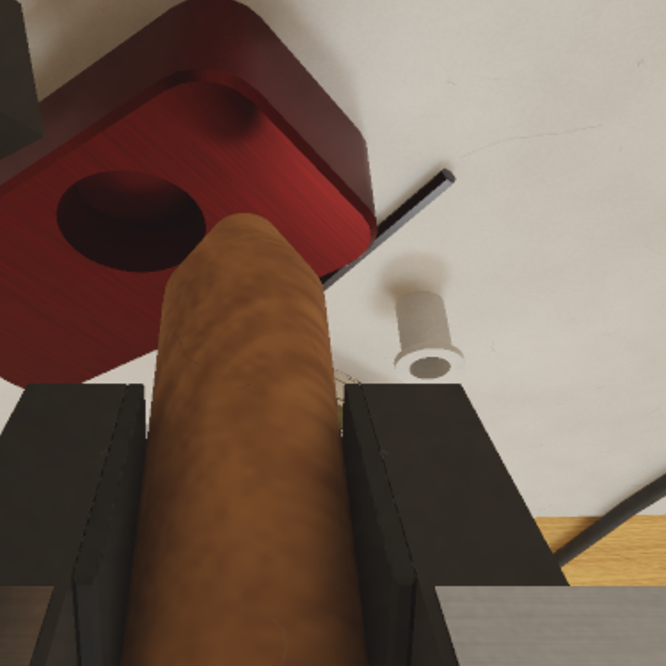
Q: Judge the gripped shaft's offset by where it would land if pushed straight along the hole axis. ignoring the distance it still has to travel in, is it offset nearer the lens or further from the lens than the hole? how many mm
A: nearer the lens, 17.5 mm
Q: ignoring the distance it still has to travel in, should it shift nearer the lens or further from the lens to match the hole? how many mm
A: further from the lens, 17.5 mm
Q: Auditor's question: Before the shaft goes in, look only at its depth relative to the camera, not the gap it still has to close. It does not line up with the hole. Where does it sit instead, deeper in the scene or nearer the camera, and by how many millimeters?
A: Nearer the camera, 17.5 mm
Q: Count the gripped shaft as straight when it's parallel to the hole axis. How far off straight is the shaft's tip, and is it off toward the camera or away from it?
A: 7°, away from the camera
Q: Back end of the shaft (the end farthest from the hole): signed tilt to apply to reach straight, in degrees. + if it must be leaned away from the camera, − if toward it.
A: 7°
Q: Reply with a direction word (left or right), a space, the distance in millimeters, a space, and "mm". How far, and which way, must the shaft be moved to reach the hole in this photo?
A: left 20.5 mm
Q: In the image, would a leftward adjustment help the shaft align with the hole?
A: Yes
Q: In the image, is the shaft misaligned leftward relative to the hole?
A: No
